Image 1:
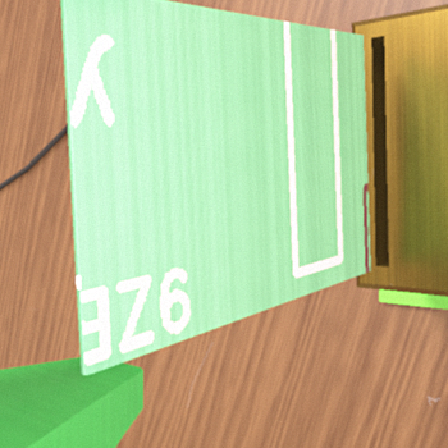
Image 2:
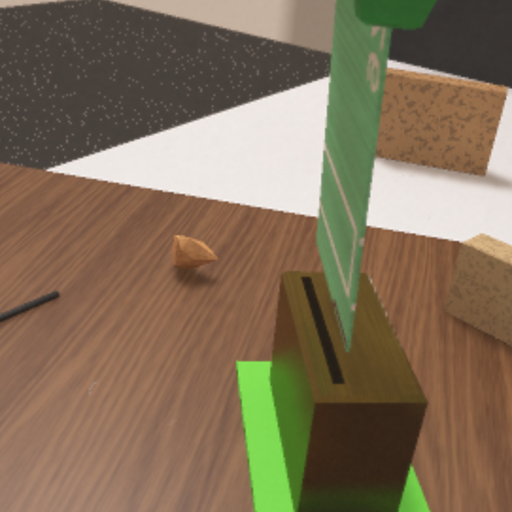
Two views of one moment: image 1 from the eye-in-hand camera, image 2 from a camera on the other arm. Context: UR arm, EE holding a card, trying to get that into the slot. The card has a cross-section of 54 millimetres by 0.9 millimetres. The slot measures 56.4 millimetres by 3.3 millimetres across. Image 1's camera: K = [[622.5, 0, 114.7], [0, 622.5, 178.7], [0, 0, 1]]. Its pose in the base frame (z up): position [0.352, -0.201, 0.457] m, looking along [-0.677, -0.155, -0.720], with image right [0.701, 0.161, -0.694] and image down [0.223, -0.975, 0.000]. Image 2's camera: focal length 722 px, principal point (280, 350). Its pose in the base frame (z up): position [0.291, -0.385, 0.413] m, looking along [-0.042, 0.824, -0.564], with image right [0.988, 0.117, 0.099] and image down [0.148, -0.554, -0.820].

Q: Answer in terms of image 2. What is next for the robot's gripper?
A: Tilt the card's tail end 3° right and 5° to the far side, pivoting on its tip. Move the card 1.5 mm left. Then guide it straight in.
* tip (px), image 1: (365, 154)
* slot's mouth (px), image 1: (380, 151)
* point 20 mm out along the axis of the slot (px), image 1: (345, 148)
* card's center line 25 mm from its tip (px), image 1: (307, 159)
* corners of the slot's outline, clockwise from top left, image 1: (371, 37), (384, 35), (389, 267), (375, 266)
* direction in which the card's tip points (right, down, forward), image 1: [0.74, -0.07, 0.67]
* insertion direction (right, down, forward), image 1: [0.69, 0.00, 0.72]
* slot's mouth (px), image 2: (320, 324)
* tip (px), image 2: (331, 291)
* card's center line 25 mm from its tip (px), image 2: (339, 211)
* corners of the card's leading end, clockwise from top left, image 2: (316, 244), (319, 244), (348, 348), (345, 348)
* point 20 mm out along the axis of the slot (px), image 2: (330, 263)
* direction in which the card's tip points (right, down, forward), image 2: [-0.04, 0.78, 0.63]
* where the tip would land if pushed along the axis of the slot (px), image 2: (325, 326)
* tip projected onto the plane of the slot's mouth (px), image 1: (385, 155)

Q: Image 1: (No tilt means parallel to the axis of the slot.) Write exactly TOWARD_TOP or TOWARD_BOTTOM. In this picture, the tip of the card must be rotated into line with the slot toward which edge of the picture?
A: TOWARD_BOTTOM

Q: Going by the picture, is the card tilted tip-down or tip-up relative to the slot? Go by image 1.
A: tip-up
